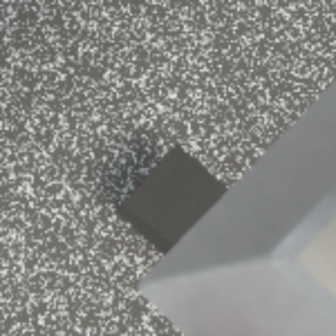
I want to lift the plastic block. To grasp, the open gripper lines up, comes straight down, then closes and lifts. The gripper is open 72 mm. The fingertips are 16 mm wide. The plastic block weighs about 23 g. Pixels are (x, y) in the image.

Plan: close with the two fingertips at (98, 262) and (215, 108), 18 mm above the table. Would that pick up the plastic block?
Yes.
